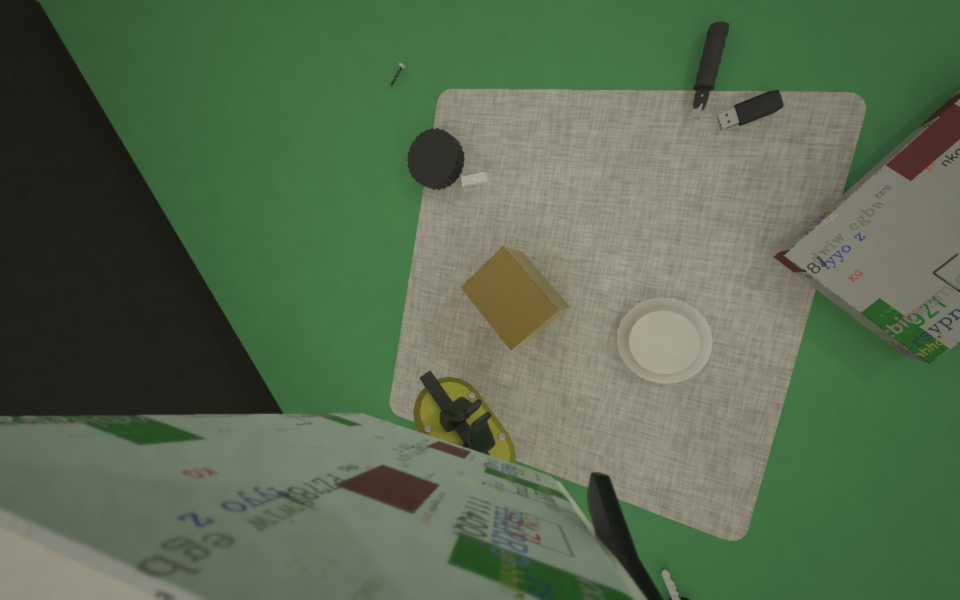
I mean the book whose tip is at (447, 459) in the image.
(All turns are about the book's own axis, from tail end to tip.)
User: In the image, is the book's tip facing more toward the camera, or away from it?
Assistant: Away
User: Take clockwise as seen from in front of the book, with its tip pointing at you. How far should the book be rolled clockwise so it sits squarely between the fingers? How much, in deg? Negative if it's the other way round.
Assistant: 17
